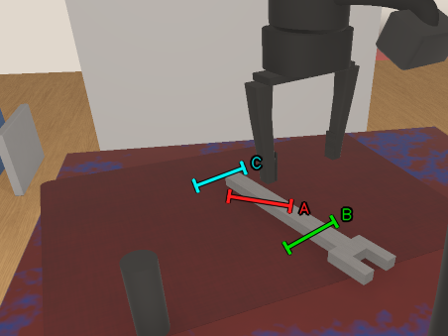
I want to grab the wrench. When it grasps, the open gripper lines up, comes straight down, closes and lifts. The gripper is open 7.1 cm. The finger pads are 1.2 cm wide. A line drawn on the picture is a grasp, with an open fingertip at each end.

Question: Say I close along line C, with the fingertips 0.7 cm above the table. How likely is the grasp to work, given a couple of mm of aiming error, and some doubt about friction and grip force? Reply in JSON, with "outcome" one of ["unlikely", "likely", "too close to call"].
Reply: {"outcome": "unlikely"}
